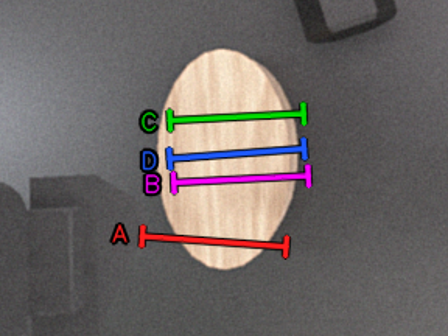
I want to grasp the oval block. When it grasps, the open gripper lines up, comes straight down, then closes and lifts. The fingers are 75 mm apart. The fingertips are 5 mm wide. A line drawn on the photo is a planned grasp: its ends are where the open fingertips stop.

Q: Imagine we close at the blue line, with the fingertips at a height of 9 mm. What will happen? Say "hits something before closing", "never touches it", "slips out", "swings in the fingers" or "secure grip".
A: secure grip
